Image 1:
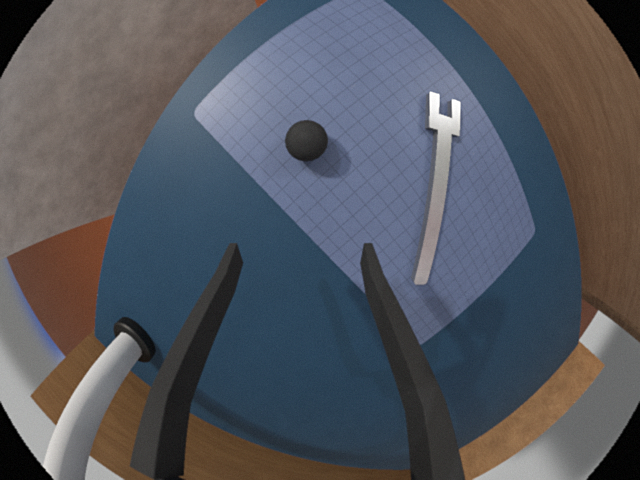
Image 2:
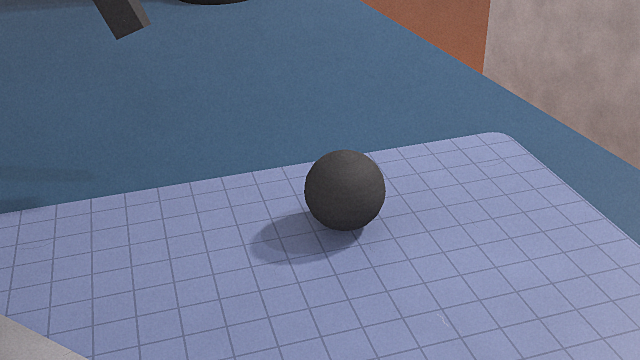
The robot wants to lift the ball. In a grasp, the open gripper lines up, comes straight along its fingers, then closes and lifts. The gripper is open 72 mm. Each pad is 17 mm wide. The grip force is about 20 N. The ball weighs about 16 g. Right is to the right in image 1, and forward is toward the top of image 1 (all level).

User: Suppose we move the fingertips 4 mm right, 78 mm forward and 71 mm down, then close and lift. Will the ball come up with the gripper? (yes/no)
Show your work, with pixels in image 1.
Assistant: Open fingertips: (267, 138) and (352, 137)
Their height above the table: 25 mm
Way in: clear.
The fingers overlap it by 14 mm from their tips.
Width at the pads: 35 mm
Once gripped, the pads press on it about 10° from head-on.
Weight: about 16 g
Center of mass: (306, 140)
The pads can hold that.
Answer: yes

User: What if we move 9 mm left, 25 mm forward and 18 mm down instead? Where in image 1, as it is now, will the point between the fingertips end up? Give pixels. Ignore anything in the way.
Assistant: (287, 207)

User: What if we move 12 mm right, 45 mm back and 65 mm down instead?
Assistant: (319, 275)

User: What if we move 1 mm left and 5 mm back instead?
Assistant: (297, 262)

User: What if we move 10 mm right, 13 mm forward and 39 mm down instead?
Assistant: (316, 218)

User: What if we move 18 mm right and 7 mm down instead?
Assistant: (329, 249)

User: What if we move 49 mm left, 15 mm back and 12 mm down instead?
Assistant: (230, 267)

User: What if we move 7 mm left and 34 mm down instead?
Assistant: (293, 237)

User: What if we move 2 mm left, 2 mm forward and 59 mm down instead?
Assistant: (302, 226)
